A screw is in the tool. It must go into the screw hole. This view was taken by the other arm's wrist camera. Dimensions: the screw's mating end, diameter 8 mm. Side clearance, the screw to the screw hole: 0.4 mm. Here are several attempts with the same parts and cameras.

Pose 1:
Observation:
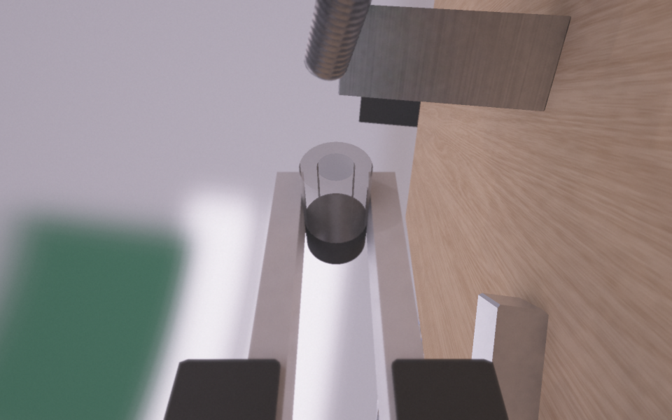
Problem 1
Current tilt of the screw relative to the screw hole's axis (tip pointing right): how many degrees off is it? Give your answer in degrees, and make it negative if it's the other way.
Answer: -12

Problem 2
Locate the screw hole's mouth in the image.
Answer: (336, 166)

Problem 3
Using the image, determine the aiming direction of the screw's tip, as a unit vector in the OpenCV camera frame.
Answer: [-0.21, 0.34, 0.92]

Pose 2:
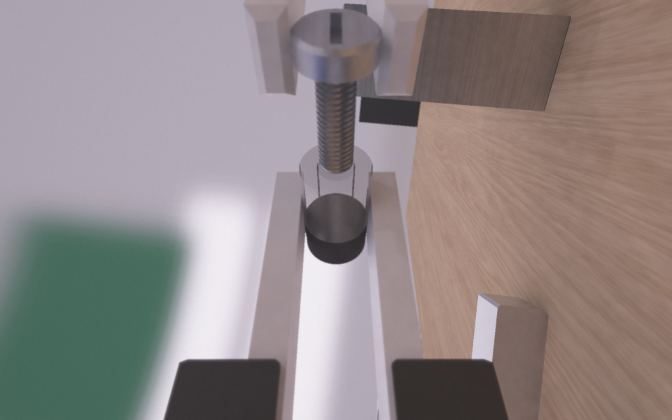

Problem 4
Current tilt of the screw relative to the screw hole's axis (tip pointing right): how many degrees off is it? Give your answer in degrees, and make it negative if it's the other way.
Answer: 0

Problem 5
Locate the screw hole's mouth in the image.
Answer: (336, 166)

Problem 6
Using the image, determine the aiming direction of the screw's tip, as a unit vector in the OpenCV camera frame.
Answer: [0.00, 0.62, 0.78]

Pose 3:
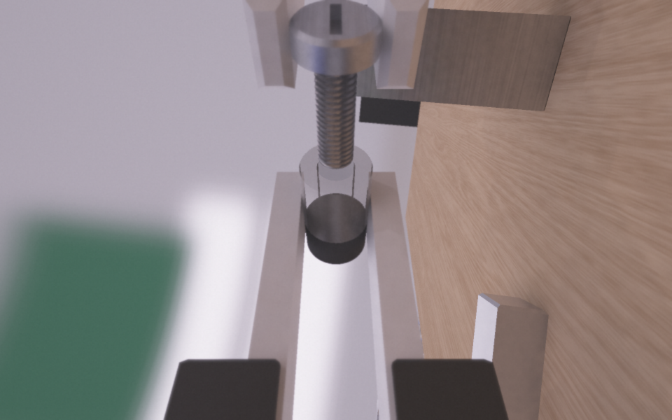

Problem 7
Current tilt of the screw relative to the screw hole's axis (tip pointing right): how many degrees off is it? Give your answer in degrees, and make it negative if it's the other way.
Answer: 0

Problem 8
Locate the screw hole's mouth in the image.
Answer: (336, 166)

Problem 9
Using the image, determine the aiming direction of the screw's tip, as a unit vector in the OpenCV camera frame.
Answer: [0.00, 0.62, 0.78]
